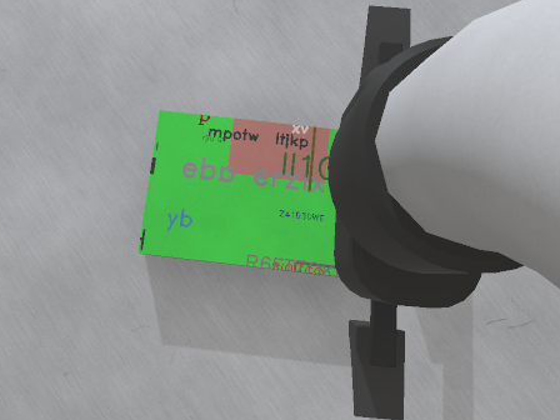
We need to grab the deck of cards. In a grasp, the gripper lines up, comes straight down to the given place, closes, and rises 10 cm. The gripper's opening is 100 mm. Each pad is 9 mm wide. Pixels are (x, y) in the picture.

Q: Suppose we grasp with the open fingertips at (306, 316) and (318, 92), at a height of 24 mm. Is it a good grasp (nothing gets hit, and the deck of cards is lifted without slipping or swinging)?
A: No
